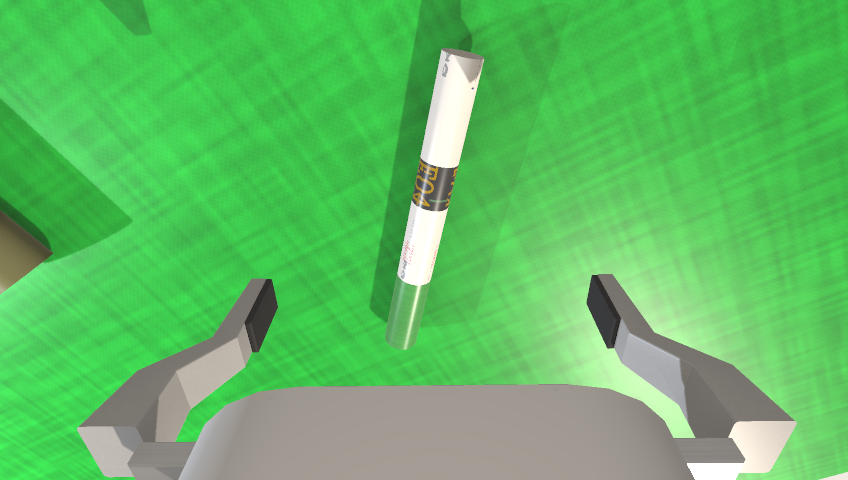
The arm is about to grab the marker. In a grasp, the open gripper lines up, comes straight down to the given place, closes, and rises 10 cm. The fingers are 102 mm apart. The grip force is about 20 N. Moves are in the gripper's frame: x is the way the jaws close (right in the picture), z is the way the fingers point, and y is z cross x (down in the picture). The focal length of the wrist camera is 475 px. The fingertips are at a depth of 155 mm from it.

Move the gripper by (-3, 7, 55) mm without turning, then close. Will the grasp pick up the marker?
No.

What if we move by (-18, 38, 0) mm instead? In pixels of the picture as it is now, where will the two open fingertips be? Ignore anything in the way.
(245, 377) and (523, 374)

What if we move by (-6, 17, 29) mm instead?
(286, 283) and (544, 280)

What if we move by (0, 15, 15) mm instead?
(293, 300) and (569, 296)

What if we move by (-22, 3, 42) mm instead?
(252, 237) and (503, 233)

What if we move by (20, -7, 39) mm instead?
(351, 218) and (613, 214)

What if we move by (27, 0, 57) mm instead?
(373, 212) and (612, 208)

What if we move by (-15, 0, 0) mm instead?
(231, 293) and (543, 289)
